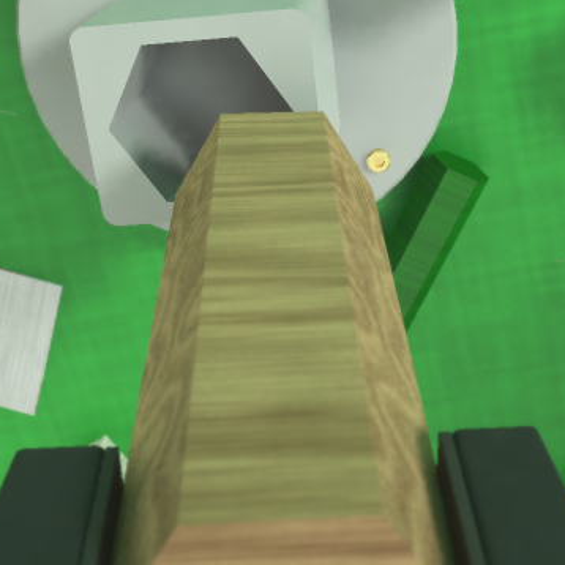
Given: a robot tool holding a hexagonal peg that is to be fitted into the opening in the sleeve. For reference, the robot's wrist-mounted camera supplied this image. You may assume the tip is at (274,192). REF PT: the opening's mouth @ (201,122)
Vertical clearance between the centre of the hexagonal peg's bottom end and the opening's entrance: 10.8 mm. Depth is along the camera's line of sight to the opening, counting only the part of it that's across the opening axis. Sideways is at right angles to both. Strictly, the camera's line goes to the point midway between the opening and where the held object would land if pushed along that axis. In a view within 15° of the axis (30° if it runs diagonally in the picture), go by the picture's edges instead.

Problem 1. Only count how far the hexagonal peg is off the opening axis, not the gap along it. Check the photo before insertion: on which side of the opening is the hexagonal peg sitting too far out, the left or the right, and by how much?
The right, 17.5 mm
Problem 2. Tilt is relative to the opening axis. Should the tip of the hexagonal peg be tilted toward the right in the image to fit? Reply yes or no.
yes
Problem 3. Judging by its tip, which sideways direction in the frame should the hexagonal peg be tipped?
Right
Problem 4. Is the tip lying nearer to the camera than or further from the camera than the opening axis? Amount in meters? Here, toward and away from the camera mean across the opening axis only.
Further, 0.0026 m
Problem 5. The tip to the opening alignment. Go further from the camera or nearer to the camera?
Nearer
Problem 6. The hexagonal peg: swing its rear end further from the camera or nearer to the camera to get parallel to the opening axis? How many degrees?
Nearer, 1°
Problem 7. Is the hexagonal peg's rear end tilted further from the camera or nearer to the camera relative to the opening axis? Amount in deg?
Further, 1°
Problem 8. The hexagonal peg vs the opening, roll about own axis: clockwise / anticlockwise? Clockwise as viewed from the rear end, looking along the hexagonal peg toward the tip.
Clockwise
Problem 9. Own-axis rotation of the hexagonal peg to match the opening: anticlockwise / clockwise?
Anticlockwise
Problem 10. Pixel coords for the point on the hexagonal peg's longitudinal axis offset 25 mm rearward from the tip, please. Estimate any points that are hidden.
(276,260)
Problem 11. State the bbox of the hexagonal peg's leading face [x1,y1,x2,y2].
[181, 111, 366, 267]
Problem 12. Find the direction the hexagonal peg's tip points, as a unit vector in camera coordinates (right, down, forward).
[-0.06, -0.42, 0.90]
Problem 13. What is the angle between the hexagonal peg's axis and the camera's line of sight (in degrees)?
26°
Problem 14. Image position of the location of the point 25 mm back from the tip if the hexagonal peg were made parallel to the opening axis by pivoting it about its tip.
(257,249)
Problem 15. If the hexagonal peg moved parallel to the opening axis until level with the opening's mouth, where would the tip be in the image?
(280,171)
